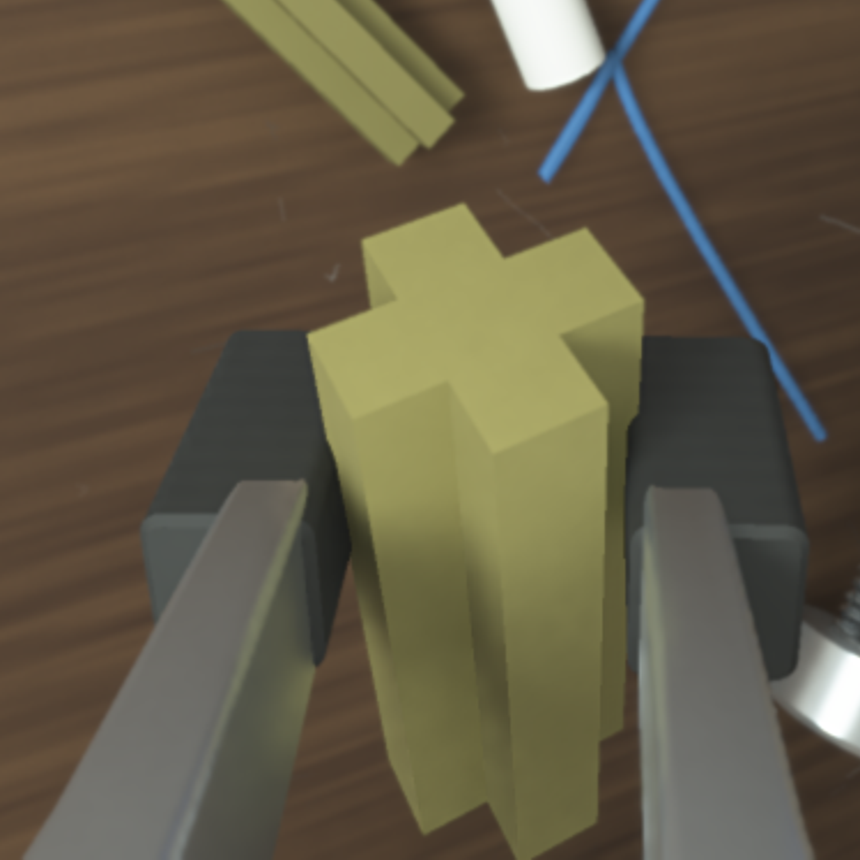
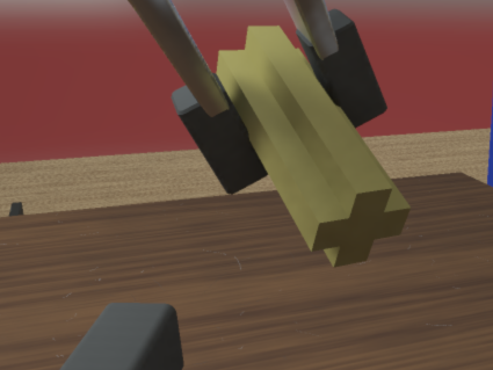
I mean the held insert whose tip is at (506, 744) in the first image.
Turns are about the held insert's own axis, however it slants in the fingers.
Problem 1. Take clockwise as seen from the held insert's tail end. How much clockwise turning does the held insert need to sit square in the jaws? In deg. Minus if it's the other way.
30
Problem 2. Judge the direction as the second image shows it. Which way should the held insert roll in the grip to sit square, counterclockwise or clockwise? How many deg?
30° counterclockwise
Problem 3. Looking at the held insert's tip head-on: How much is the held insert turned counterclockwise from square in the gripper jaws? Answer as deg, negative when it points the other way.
-30
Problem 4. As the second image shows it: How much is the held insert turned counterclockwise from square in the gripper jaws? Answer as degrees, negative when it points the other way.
-30
